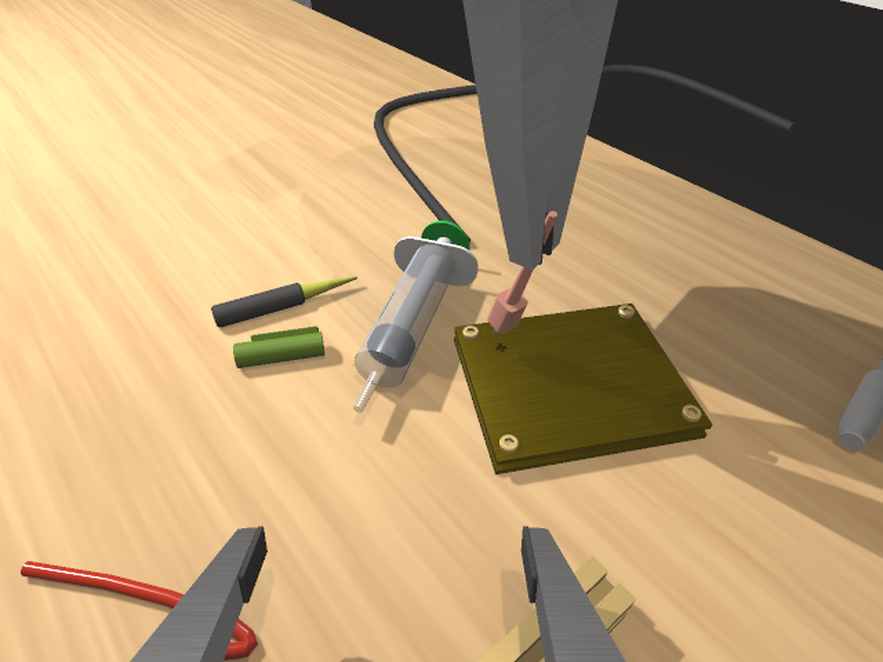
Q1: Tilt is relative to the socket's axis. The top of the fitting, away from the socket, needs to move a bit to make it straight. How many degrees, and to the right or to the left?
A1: 12° to the left
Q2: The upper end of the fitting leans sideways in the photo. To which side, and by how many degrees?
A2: Right, 12°
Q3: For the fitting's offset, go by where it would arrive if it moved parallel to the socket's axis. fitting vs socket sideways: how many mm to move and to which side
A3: 2.3 mm, right
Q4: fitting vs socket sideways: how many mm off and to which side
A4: 2.3 mm, left
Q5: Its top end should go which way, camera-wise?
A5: Away from the camera.
